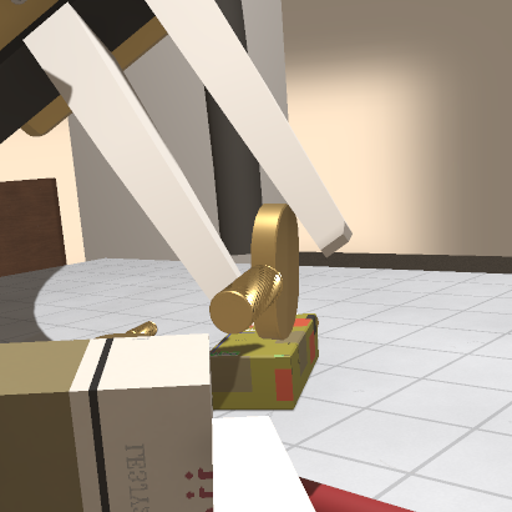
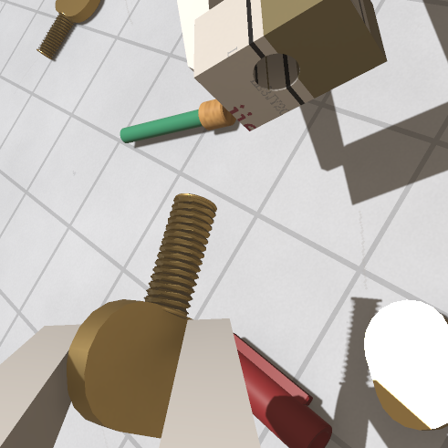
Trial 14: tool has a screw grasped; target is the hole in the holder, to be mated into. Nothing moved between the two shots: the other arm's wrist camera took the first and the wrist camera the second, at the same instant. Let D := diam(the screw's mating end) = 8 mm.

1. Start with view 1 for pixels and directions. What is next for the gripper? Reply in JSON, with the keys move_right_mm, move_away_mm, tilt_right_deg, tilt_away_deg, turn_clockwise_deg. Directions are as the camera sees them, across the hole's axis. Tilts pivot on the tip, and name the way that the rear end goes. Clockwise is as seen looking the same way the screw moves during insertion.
{"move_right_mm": -16.2, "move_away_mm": 5.5, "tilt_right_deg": -21, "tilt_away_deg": 1, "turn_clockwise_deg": 0}
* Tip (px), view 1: [230, 313]
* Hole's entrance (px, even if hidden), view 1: [115, 395]
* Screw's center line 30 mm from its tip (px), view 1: [277, 271]
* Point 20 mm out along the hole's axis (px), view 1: [129, 344]
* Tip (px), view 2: [196, 202]
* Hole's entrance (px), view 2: [276, 72]
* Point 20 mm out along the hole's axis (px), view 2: [284, 154]
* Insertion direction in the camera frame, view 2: [-0.05, -0.85, 0.52]
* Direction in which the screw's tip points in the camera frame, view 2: [0.23, -0.93, 0.30]
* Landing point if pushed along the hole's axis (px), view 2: [197, 102]
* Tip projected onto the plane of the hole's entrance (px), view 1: [236, 368]

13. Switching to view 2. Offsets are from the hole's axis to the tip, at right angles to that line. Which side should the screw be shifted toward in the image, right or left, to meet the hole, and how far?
Right, 16 mm
